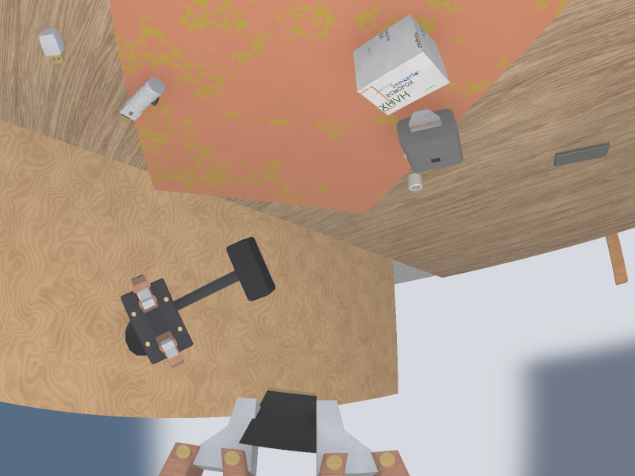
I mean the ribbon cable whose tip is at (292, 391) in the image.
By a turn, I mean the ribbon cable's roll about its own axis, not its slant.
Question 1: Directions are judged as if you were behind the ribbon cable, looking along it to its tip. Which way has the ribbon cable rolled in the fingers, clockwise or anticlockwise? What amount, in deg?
Clockwise, 5.6°
